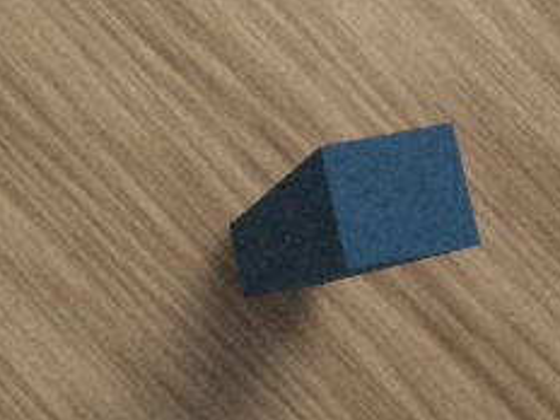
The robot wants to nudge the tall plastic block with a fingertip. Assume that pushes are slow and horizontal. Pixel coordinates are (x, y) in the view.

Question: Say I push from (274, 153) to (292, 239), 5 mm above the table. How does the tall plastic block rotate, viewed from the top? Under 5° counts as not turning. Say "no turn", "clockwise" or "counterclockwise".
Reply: clockwise
